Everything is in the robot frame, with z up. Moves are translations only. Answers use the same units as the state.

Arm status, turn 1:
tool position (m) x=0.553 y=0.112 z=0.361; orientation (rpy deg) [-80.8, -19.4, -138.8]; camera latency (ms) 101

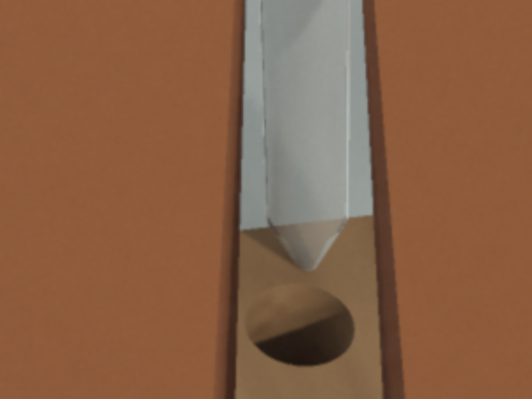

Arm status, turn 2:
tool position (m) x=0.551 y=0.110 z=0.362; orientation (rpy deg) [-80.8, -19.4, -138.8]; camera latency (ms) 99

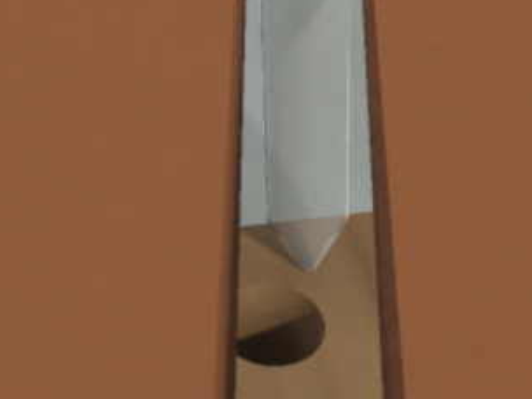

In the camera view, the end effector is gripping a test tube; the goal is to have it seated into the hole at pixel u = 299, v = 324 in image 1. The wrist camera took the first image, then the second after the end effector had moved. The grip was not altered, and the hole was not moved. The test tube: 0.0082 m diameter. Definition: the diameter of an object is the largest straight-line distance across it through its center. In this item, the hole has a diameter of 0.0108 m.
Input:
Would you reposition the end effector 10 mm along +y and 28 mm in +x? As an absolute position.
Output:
x=0.579 y=0.120 z=0.362
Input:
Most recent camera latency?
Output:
99 ms
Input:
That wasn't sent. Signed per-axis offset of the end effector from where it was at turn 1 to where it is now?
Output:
x=-0.002 y=-0.002 z=0.001
